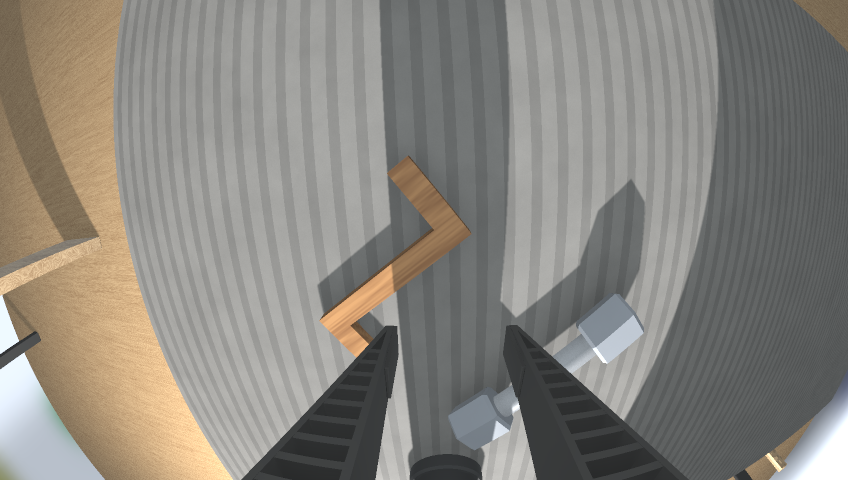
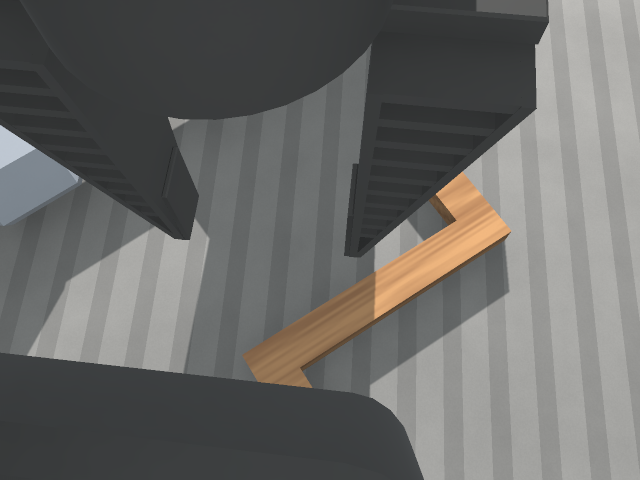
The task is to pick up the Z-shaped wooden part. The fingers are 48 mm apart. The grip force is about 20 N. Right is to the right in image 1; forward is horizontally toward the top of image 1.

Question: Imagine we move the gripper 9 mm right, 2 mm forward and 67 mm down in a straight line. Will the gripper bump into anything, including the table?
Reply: No.
